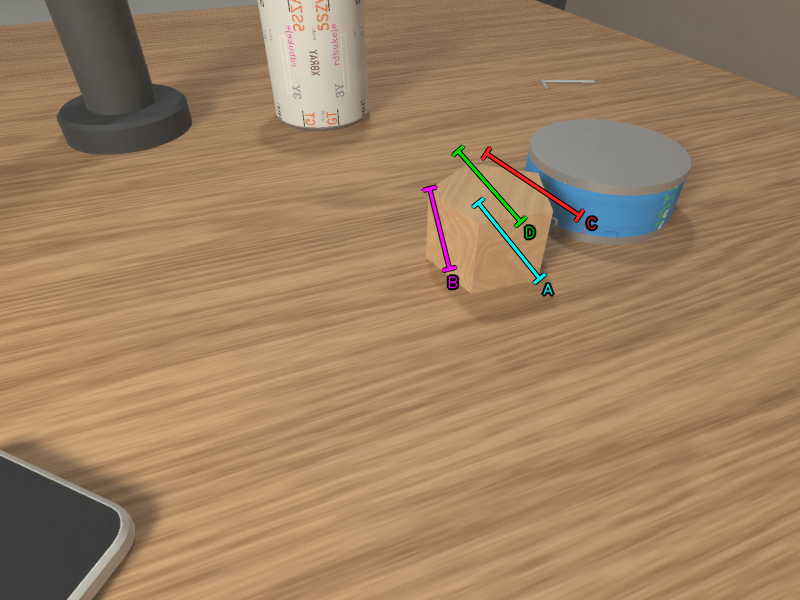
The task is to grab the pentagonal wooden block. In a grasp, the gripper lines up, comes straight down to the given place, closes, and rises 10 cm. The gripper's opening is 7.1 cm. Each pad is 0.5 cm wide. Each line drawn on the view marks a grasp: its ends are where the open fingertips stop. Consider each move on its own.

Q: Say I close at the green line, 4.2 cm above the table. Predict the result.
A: The fingers miss it, and close on air.

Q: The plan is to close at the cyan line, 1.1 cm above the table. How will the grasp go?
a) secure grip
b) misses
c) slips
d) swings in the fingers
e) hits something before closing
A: a
